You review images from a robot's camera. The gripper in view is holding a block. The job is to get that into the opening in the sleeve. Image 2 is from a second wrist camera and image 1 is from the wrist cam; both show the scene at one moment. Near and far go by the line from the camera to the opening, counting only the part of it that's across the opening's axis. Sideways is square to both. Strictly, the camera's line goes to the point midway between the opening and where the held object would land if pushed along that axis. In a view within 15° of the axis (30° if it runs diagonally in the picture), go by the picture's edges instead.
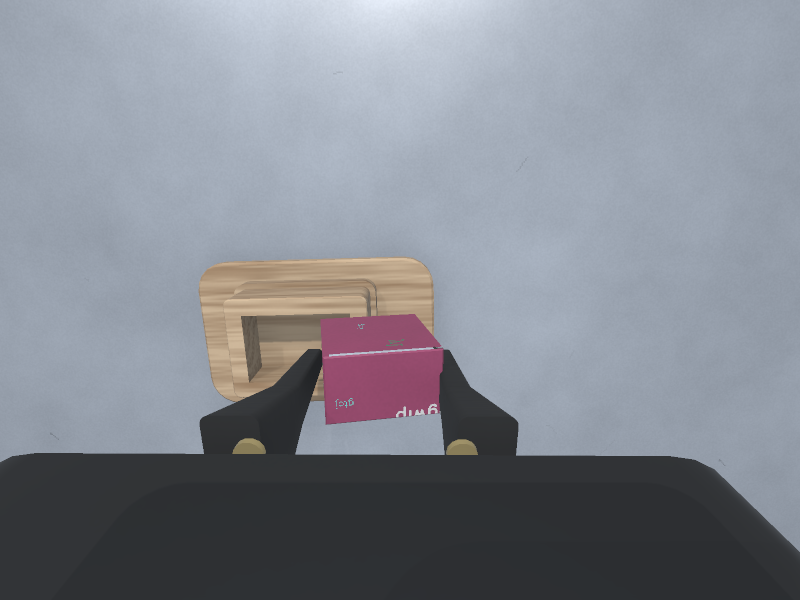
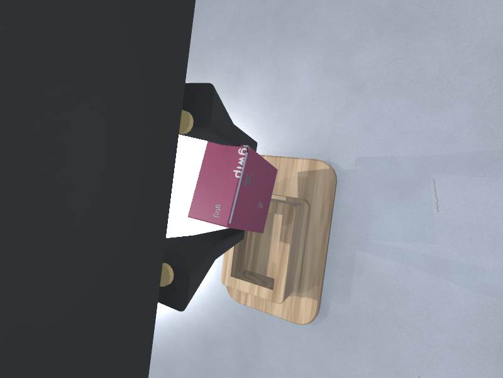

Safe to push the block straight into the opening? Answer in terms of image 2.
Not yet. Tilt the block's tail end 11 degrees toward the bottom of the picture and 5 degrees further from the camera, pivoting on its leading end. Shift the block 23 mm toward the bottom of the picture and 7 mm further from the camera. Then push it straight in.
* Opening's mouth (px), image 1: (298,348)
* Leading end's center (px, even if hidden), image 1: (368,342)
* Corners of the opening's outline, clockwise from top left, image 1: (240,316), (349,313), (353,380), (249,382)
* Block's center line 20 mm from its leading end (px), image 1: (377,366)
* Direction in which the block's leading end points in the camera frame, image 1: [-0.19, -0.24, 0.95]
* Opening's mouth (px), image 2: (255,247)
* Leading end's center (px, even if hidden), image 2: (253,197)
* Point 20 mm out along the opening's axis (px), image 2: (234,255)
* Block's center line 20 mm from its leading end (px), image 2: (234,189)
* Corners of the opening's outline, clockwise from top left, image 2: (238,207), (282,215), (273,290), (230,276)
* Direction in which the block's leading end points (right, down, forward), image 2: [0.42, 0.21, 0.89]
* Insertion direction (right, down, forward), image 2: [0.45, 0.01, 0.89]
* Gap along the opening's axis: 3 mm
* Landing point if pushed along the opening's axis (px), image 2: (256,197)
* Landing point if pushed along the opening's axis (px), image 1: (369,339)
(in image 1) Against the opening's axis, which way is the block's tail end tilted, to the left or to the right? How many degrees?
Right, 10 degrees
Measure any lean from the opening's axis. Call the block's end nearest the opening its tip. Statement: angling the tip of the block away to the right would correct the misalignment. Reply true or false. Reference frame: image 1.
true
